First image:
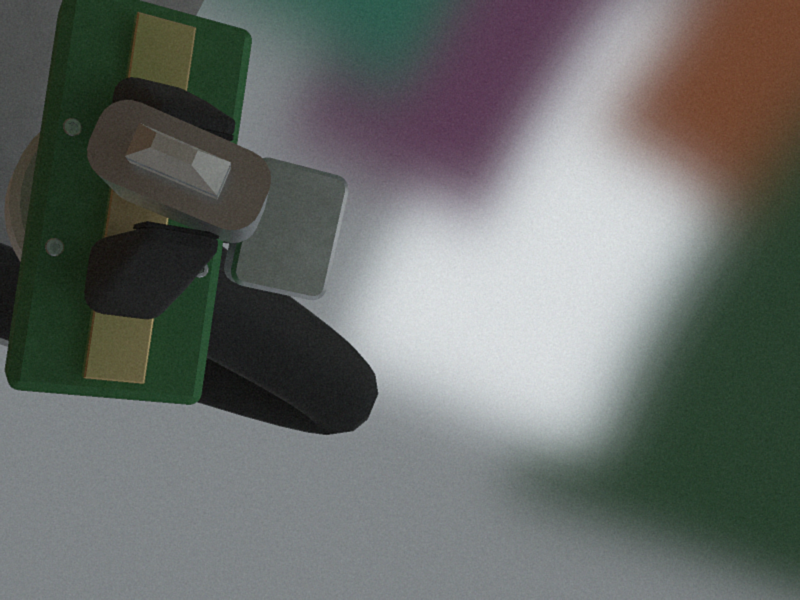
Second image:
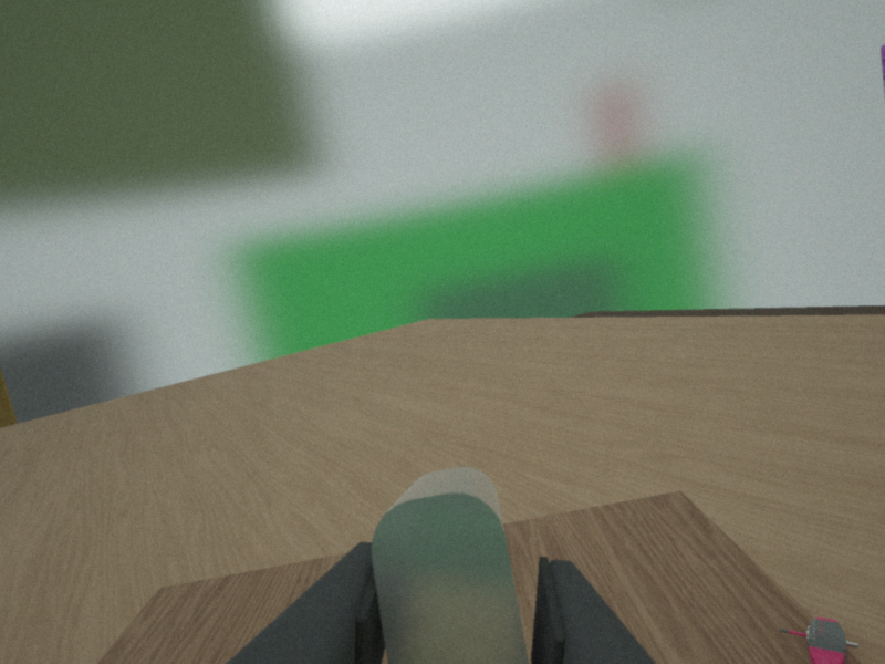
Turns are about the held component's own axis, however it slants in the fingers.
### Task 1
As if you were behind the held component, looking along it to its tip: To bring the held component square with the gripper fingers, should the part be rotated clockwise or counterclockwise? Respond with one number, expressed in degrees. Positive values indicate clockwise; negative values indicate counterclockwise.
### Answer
14
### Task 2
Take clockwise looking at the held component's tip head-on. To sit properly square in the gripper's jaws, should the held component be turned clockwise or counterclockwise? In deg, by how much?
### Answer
counterclockwise, 14°
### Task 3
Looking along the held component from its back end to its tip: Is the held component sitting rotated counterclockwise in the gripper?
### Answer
yes
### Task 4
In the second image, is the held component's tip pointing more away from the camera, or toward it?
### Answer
away
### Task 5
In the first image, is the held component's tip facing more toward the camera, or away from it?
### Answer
toward
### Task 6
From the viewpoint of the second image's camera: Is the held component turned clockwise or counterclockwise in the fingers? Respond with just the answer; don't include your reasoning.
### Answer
counterclockwise
